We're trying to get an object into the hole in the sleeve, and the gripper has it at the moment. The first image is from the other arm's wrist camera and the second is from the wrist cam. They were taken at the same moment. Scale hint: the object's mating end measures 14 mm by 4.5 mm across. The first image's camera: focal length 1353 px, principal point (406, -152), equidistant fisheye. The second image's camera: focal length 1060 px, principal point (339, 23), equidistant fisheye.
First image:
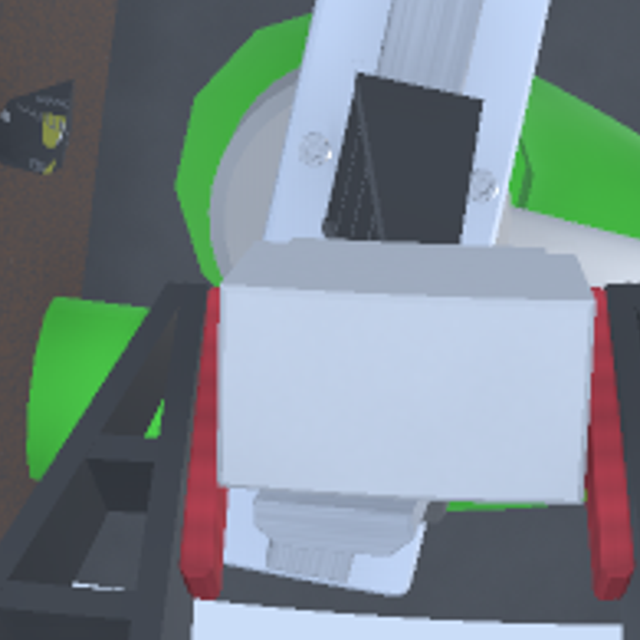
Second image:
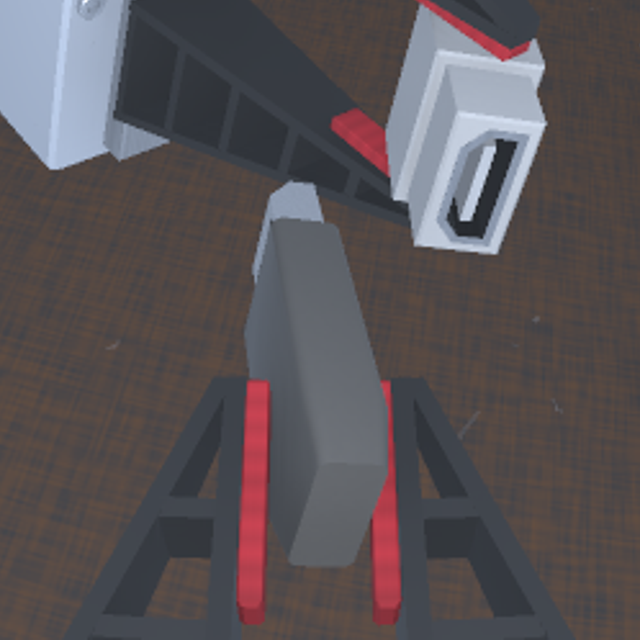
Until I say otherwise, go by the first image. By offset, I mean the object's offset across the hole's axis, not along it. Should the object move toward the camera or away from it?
toward

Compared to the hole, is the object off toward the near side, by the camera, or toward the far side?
Toward the far side, 23 mm.

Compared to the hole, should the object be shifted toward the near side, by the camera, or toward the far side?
Toward the near side, 23 mm.

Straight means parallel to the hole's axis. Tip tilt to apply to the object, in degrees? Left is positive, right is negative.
-8°

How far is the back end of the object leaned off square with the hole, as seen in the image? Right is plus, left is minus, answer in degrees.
8°

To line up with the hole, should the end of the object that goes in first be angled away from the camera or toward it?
toward

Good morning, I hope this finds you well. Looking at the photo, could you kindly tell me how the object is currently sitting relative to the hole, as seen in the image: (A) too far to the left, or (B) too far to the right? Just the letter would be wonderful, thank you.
A

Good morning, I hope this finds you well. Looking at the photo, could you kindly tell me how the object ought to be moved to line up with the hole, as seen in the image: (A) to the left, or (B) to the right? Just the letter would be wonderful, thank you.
B

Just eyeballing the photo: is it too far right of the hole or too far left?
It's too far left.
